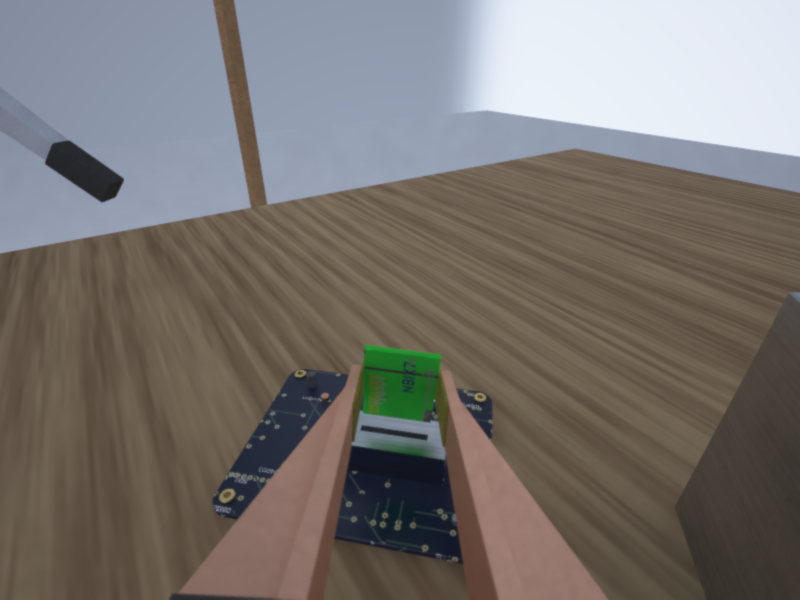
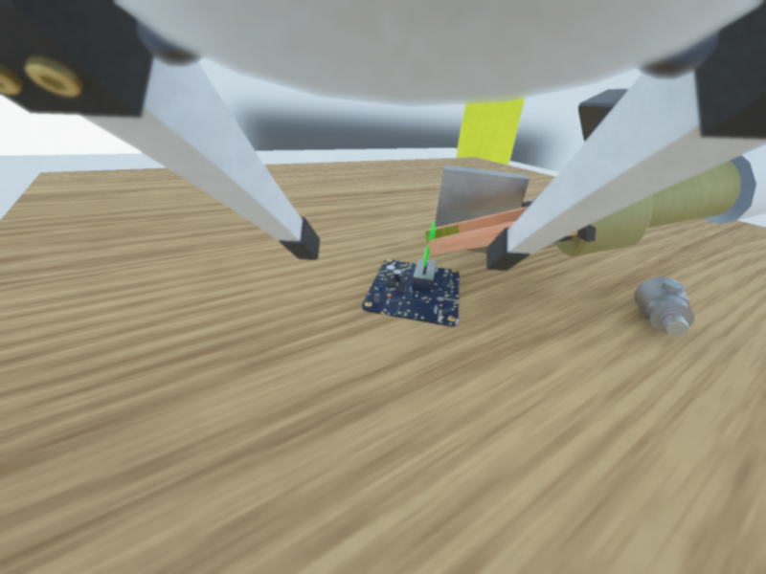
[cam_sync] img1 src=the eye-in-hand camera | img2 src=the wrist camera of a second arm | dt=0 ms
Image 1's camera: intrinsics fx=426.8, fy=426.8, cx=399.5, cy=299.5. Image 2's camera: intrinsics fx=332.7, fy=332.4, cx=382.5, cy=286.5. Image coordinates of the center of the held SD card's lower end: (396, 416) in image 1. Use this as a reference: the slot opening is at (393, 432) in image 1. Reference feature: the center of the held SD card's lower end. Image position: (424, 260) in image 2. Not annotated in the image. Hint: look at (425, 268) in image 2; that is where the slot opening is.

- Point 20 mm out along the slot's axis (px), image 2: (428, 247)
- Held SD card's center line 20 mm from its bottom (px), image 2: (430, 239)
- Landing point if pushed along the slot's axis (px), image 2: (423, 267)
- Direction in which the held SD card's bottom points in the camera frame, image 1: [-0.06, 0.79, 0.61]

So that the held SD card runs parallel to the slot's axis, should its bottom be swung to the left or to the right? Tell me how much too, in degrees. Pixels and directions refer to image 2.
6 degrees right

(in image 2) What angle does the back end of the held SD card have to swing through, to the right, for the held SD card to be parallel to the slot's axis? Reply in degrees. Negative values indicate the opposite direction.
-6
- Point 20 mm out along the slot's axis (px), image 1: (393, 390)

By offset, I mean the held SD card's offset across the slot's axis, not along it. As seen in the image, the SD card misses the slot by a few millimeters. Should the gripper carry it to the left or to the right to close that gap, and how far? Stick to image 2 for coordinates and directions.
To the right, 1.6 mm

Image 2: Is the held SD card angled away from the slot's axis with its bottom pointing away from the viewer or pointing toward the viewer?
Toward

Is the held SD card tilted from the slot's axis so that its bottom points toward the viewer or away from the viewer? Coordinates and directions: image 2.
Toward

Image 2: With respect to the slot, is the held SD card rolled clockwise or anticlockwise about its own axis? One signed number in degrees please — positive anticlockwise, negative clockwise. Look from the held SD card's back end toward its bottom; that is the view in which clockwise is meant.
+4

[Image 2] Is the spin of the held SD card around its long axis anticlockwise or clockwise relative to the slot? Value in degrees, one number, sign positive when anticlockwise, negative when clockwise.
+4

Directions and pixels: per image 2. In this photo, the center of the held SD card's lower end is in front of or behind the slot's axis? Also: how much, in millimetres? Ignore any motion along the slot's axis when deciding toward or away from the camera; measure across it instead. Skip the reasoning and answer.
0.9 mm behind

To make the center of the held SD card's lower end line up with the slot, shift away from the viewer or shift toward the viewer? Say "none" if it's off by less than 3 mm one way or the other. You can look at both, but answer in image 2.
none

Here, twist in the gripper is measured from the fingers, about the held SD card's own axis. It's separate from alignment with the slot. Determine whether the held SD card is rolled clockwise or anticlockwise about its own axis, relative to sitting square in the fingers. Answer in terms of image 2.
Clockwise
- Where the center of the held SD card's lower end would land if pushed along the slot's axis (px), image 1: (397, 429)
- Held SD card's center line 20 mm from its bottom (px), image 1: (400, 377)

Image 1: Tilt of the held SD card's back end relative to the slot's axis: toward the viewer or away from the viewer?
Toward

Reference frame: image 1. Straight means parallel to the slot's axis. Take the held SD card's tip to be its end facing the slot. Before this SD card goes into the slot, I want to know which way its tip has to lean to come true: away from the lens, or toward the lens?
Toward the lens

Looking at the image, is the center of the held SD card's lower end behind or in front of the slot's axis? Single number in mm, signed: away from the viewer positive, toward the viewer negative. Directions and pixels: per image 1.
+1.4

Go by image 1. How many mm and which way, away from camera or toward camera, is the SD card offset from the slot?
1.4 mm away from the camera.
